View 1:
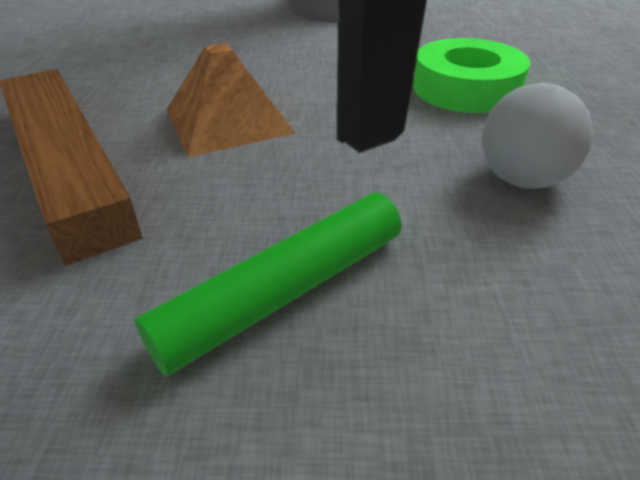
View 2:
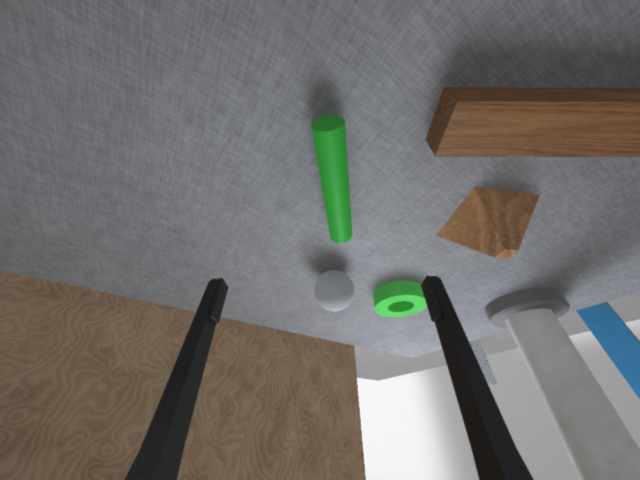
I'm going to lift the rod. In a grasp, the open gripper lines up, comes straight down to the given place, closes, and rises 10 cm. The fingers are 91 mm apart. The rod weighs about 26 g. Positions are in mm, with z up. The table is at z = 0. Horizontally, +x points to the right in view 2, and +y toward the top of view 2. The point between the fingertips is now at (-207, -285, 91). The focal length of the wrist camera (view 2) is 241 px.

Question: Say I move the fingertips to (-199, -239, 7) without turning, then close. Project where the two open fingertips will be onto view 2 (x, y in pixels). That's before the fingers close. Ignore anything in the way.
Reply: (254, 103) and (423, 99)

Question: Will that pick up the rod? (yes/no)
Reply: no

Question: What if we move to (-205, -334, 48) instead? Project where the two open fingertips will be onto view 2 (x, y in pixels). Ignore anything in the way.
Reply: (264, 265) and (388, 263)

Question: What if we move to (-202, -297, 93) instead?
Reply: (243, 296) and (428, 295)
